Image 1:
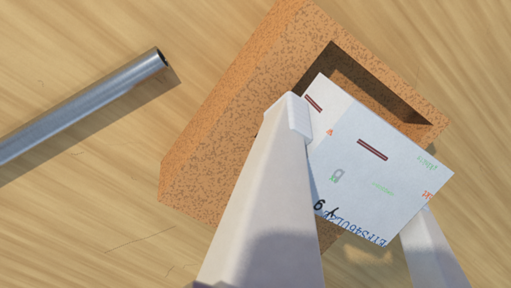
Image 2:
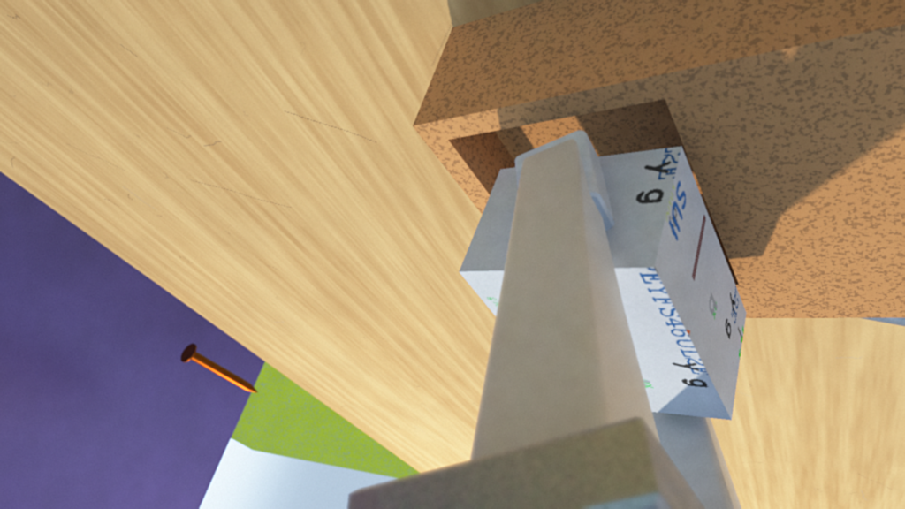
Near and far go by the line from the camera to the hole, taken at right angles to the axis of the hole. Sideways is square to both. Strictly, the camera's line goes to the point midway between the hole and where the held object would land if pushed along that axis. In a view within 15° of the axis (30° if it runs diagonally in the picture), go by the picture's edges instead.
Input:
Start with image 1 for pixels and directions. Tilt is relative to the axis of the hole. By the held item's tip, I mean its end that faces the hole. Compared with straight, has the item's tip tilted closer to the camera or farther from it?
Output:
Closer to the camera.
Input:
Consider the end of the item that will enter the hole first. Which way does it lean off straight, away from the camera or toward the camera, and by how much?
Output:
Toward the camera, 3°
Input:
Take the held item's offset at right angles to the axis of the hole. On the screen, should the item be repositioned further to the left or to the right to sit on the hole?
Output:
It should be repositioned further to the right.
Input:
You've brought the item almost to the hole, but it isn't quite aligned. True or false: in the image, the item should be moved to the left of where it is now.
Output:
False
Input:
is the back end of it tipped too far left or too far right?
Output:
right
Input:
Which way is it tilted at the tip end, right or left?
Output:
left
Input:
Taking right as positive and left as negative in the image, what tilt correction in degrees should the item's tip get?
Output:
3°
